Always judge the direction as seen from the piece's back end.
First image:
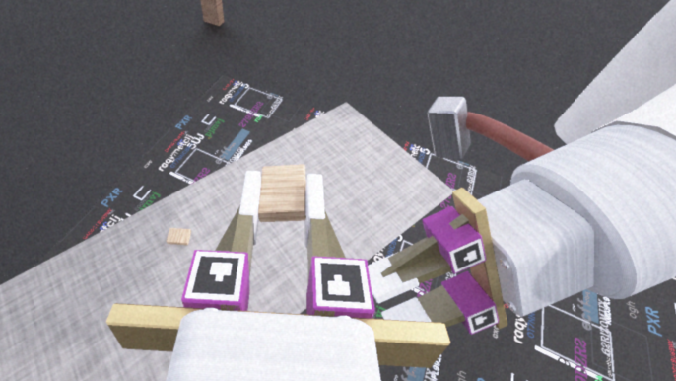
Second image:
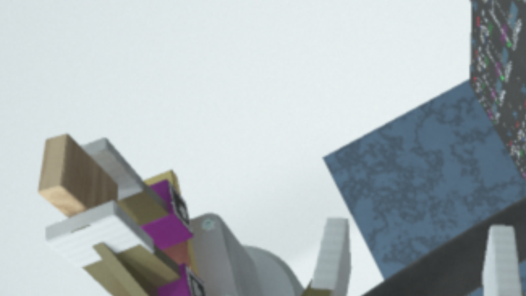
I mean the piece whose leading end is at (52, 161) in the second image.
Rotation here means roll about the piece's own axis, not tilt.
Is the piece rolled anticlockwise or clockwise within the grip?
Anticlockwise
